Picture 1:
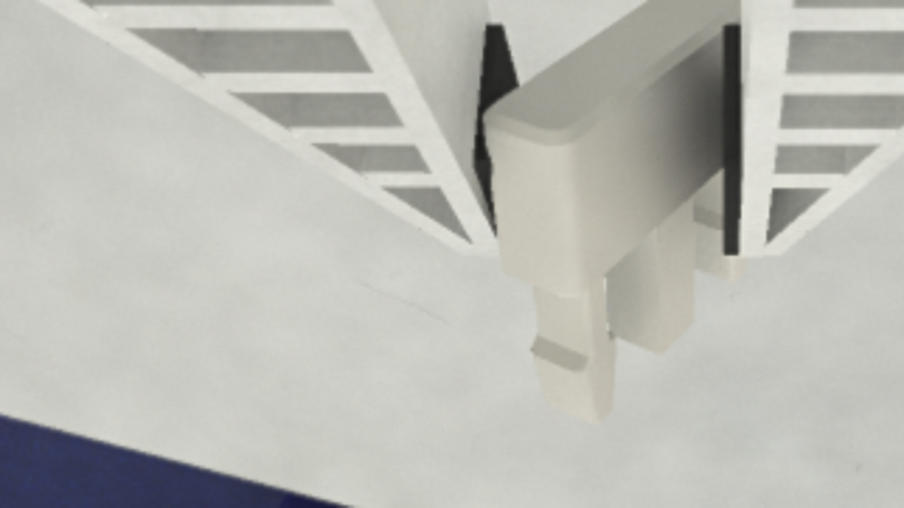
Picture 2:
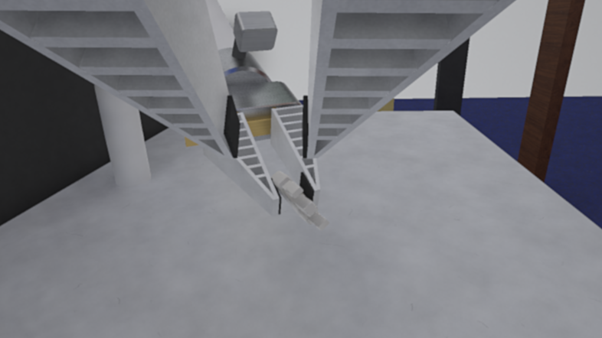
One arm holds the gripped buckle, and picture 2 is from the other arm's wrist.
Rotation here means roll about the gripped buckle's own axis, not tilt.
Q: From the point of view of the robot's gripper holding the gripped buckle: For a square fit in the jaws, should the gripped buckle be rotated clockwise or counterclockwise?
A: Counterclockwise
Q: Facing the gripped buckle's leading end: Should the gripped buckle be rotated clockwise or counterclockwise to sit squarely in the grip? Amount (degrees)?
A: 31 degrees clockwise
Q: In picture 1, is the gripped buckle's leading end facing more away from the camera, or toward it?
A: Away
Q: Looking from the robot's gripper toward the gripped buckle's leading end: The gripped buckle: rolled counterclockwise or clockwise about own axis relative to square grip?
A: Clockwise
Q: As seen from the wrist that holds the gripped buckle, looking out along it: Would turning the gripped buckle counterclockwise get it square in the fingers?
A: Yes
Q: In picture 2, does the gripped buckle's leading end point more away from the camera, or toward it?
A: Toward
